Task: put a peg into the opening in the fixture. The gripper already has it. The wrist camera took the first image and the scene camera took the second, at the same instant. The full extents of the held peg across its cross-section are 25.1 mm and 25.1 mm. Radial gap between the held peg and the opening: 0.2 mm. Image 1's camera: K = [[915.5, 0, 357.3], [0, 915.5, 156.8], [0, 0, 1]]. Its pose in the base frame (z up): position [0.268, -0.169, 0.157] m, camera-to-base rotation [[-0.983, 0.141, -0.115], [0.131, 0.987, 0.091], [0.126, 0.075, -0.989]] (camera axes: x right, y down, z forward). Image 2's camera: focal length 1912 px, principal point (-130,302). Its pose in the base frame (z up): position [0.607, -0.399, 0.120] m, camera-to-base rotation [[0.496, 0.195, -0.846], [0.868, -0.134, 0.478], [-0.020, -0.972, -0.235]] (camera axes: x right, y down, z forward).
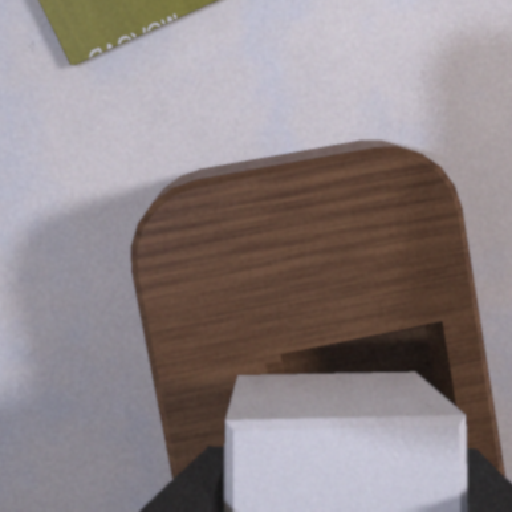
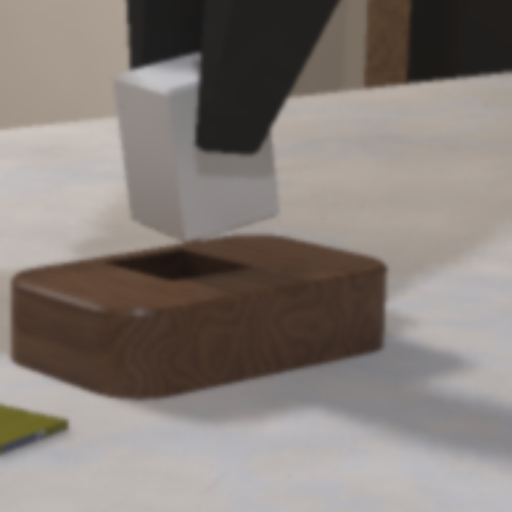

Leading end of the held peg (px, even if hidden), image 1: (327,463)
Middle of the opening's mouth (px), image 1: (375,416)
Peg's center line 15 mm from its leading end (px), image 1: (334,491)
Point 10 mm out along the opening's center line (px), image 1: (385,441)
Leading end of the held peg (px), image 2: (204,219)
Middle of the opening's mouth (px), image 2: (177,264)
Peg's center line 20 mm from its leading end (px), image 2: (194,137)
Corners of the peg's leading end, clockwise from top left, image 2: (136,222), (220,197), (274,217), (187,243)
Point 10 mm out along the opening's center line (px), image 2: (178,223)
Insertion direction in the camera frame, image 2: [0.02, 0.97, 0.24]
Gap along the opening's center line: 12.3 mm
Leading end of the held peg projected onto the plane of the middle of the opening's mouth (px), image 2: (203,271)
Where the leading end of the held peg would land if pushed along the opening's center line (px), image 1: (319,431)
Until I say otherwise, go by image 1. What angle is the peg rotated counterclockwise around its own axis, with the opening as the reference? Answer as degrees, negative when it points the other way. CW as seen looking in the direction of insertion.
-11
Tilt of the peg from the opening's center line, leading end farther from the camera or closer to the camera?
Farther
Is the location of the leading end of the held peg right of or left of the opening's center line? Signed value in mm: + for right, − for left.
-8.9
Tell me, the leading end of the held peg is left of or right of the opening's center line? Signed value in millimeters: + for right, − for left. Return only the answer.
-8.9
